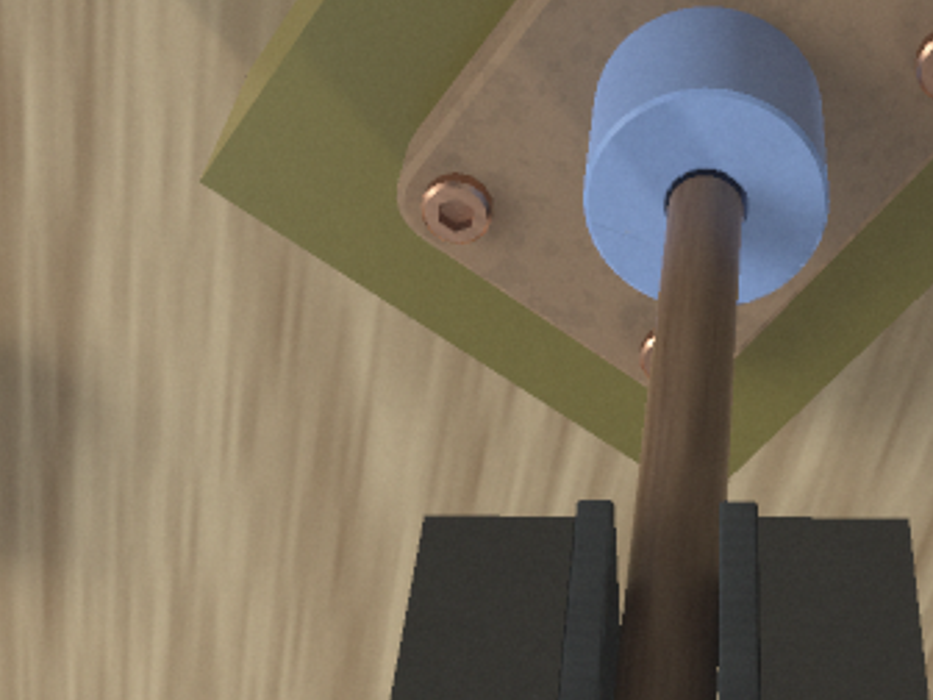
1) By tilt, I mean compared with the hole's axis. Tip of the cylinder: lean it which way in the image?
Left

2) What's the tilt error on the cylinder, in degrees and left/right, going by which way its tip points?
2° right
